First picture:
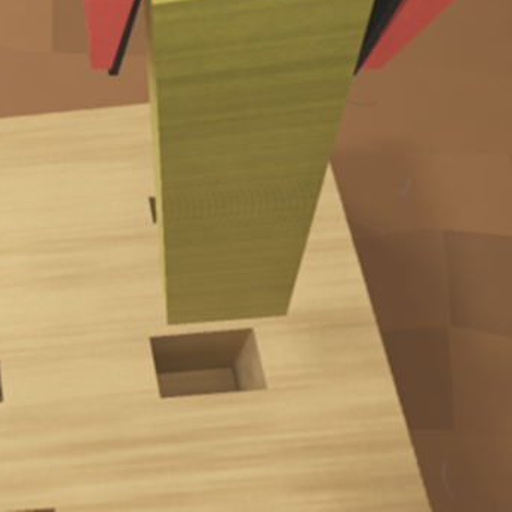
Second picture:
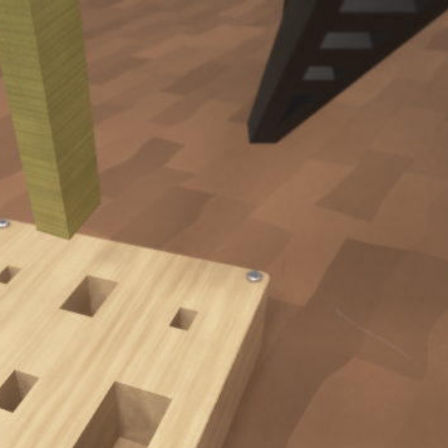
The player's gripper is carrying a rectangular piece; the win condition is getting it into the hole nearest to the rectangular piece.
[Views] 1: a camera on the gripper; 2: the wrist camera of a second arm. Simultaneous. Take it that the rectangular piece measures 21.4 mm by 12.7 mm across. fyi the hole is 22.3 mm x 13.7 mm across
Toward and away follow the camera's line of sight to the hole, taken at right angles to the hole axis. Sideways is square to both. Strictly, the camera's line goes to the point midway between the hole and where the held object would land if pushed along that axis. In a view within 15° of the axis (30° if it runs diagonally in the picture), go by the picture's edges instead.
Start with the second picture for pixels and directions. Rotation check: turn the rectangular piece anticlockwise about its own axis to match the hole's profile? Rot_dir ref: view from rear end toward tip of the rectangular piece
Yes
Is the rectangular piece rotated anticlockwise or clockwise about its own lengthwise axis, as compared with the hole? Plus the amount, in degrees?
3° clockwise
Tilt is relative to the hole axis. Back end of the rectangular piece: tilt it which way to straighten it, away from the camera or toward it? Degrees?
Away from the camera, 8°
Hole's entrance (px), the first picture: (207, 362)
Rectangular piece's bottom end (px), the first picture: (221, 288)
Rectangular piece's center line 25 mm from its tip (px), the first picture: (225, 241)
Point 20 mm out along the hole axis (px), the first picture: (222, 330)
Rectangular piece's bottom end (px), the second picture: (69, 216)
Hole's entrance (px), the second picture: (89, 295)
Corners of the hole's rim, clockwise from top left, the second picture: (87, 274), (119, 282), (92, 317), (59, 308)
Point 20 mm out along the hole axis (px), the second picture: (84, 250)
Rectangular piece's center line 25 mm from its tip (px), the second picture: (59, 151)
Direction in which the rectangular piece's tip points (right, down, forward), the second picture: [0.09, 0.68, 0.73]
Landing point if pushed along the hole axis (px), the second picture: (79, 295)
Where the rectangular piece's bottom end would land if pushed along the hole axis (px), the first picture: (195, 348)
